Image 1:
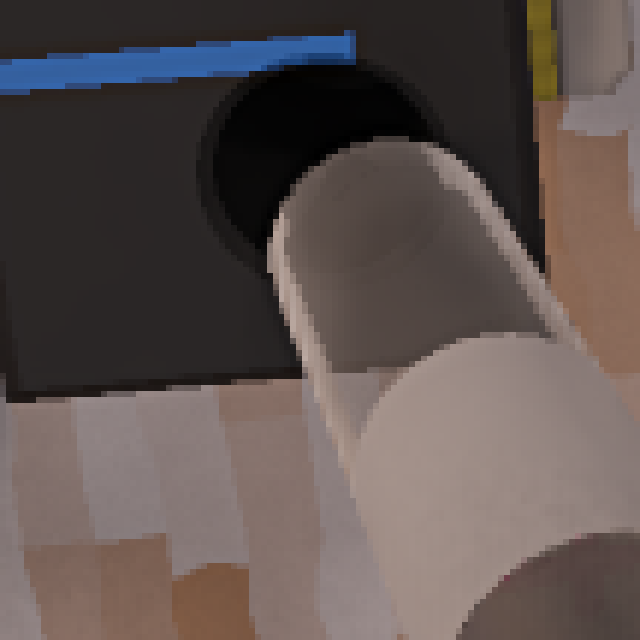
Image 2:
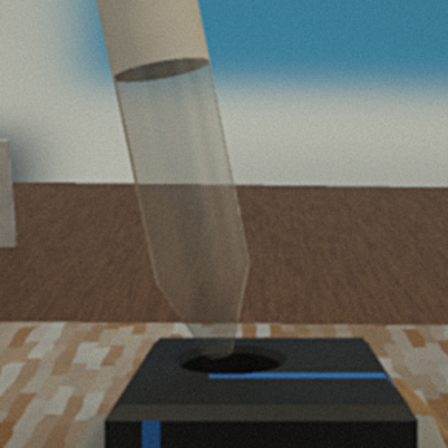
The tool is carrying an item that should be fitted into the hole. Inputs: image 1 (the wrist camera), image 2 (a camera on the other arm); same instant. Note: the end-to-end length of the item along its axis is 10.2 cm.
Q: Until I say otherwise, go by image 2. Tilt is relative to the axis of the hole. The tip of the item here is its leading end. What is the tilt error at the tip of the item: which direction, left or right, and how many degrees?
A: Right, 11°

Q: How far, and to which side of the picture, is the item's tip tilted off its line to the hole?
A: 11° to the right

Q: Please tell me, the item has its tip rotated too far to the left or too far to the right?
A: Too far to the right.

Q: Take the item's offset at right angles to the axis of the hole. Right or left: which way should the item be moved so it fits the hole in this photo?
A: right

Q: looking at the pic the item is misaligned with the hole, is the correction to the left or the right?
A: to the right

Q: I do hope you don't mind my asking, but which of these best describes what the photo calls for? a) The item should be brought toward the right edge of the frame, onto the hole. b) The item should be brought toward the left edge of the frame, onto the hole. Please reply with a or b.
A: a
